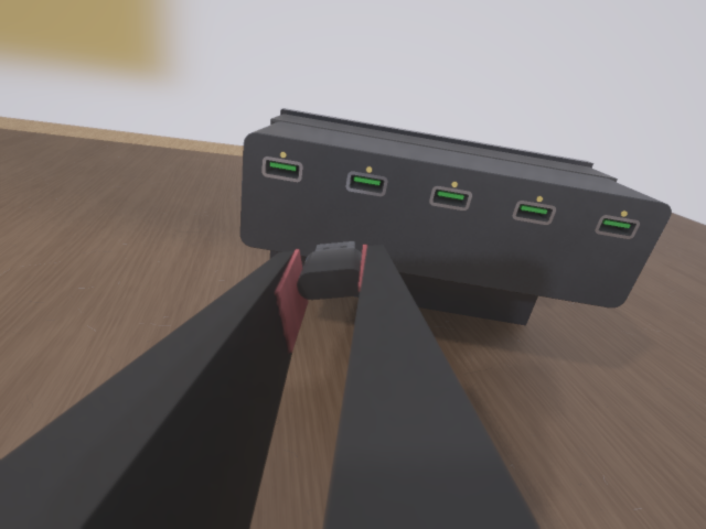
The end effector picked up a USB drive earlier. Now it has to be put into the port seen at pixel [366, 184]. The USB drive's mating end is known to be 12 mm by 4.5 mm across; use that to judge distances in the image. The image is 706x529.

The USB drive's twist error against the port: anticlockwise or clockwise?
The twist error is anticlockwise.

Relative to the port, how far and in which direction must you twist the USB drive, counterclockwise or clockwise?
Twist it 15.0° clockwise.

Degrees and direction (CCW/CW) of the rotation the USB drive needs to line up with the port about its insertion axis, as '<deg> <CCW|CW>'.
15.0 CW

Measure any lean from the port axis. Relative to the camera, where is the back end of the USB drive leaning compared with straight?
Toward the camera

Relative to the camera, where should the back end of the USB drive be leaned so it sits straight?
Away from the camera

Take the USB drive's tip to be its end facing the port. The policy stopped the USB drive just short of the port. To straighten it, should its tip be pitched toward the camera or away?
Its tip should be pitched toward the camera.

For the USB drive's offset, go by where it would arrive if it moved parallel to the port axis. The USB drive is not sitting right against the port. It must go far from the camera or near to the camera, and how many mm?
Near to the camera, by 14.7 mm.

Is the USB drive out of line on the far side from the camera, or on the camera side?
On the far side from the camera, 14.7 mm.

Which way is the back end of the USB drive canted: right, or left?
It's canted right.

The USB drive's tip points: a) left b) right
a

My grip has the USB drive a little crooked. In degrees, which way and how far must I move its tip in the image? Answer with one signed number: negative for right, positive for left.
-1.7°

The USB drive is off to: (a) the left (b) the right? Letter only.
a
